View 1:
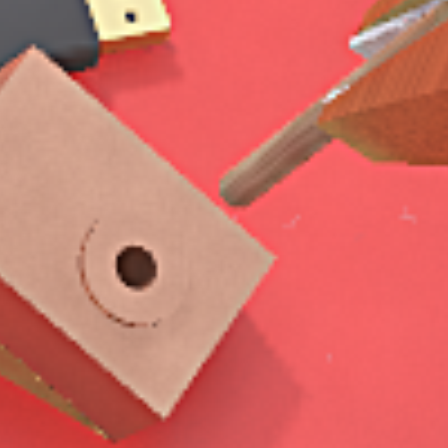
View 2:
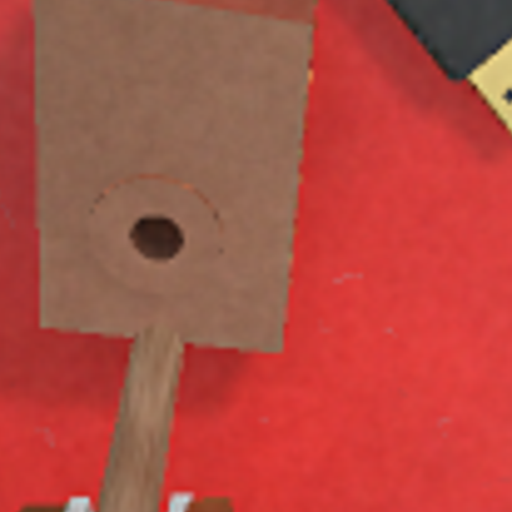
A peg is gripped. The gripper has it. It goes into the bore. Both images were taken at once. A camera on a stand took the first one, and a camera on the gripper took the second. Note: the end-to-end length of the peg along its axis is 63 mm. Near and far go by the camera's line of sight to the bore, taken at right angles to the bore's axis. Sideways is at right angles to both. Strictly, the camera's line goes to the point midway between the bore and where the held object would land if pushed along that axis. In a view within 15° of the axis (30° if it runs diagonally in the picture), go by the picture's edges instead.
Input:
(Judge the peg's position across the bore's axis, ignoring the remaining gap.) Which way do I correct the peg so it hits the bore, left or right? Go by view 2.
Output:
left
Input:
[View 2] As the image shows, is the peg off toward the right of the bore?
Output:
Yes
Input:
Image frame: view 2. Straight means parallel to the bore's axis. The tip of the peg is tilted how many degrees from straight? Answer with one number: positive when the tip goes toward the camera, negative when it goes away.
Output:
-4°
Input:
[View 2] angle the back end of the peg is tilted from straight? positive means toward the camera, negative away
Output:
+4°
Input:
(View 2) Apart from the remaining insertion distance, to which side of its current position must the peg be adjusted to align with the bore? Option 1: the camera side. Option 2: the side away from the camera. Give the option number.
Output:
2
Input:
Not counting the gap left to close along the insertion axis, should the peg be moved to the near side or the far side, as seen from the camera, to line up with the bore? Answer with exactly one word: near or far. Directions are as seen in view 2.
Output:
far
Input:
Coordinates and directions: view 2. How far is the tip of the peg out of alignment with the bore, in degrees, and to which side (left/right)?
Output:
2 degrees, left
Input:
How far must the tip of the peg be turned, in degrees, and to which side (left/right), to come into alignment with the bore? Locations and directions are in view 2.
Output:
2 degrees, right
